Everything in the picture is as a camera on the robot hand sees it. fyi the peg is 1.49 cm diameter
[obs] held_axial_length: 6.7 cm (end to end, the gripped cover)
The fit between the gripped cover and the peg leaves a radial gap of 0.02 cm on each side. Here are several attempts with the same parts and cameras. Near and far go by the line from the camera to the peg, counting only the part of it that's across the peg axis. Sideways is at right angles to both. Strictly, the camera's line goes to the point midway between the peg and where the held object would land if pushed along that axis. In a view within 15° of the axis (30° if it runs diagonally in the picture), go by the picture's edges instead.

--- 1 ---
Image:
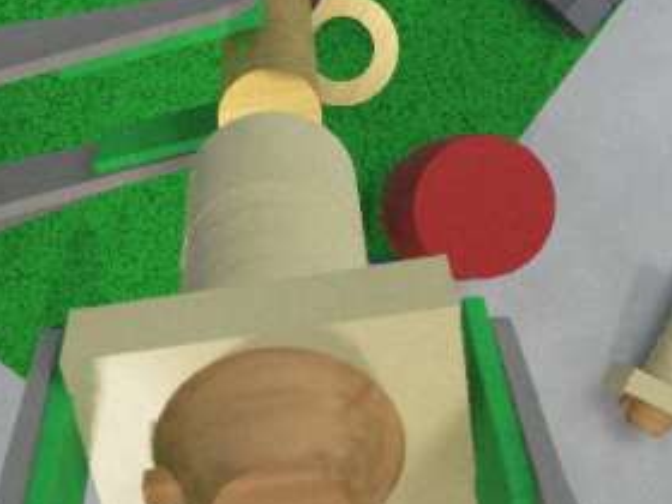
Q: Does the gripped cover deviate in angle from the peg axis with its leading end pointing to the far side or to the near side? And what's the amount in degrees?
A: 0.0°
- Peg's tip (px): [269, 118]

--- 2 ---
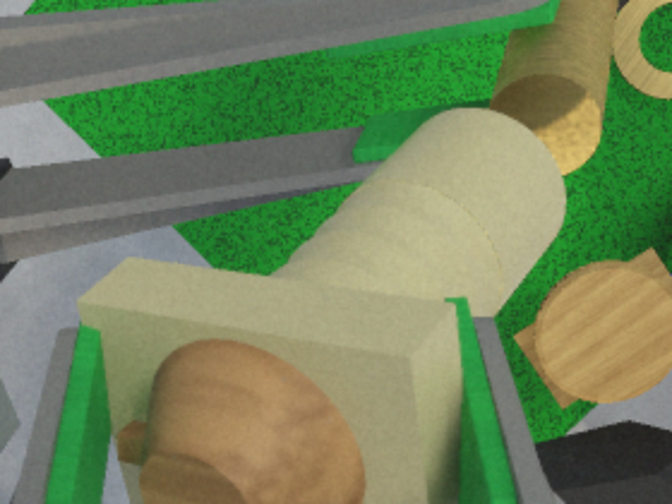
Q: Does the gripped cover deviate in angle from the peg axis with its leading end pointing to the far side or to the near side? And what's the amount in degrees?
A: 3.5° to the near side
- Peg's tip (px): [542, 127]

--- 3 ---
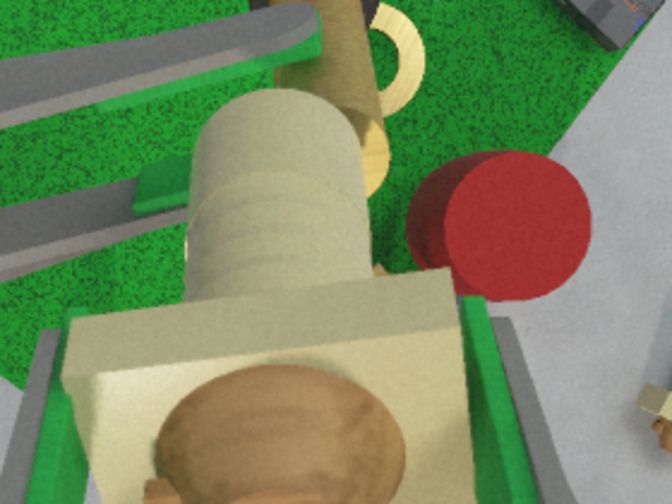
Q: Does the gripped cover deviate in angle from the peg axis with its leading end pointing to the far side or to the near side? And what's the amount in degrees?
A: 4.8° to the near side
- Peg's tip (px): [332, 159]

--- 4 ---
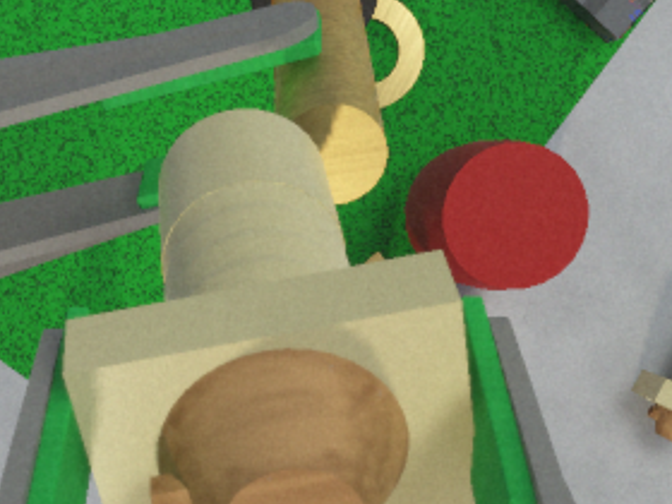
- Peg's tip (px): [331, 155]

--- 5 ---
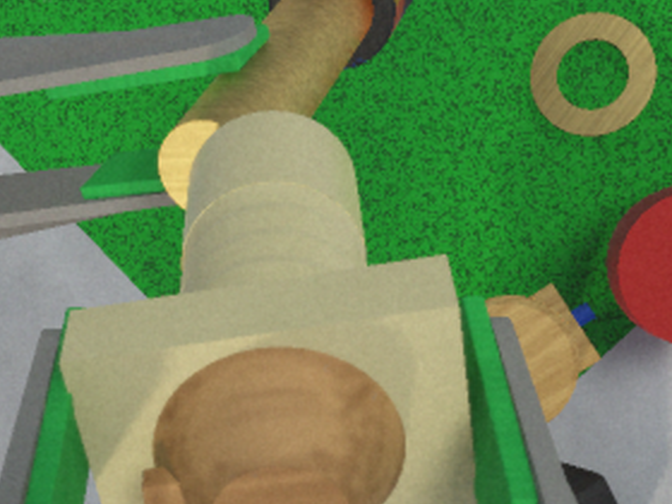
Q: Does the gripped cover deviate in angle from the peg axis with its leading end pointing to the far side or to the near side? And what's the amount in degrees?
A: 10.1° to the far side
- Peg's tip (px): [209, 171]

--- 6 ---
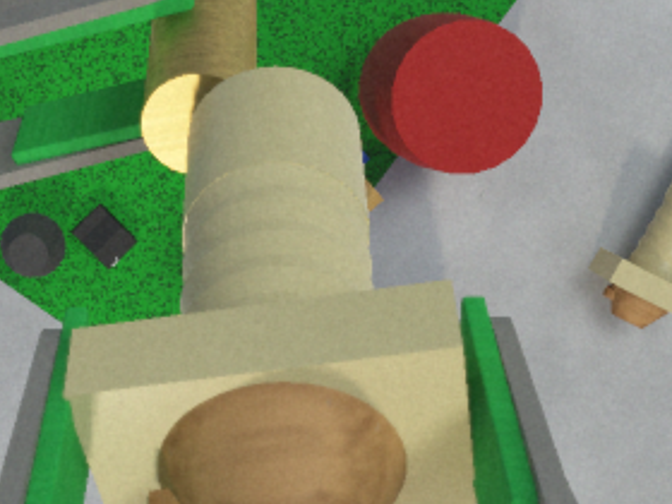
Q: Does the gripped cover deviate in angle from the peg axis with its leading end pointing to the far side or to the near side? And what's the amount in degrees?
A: 1.9° to the near side
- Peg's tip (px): [199, 125]

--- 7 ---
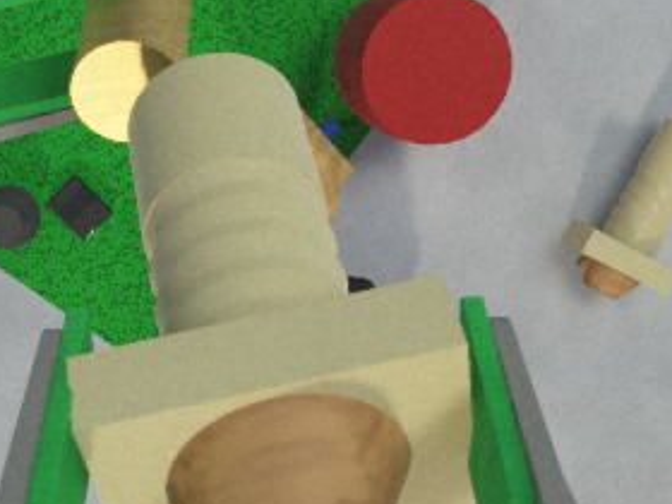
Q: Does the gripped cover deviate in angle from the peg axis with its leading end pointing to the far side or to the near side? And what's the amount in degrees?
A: 3.9° to the near side
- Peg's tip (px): [128, 93]

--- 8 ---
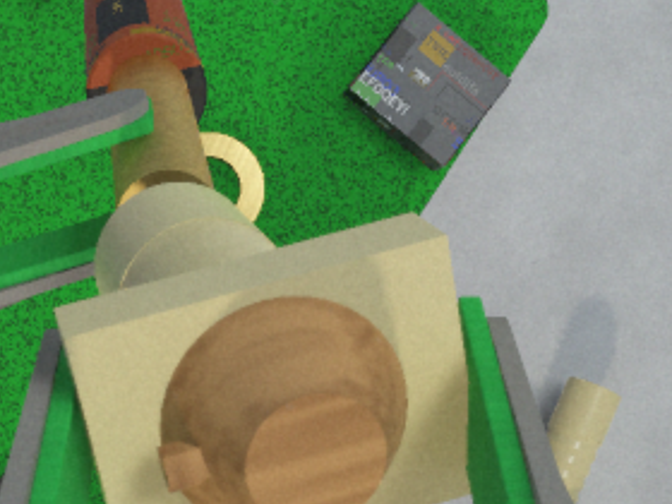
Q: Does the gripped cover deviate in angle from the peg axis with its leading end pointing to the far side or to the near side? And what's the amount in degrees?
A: 6.2° to the far side
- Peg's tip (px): [168, 219]
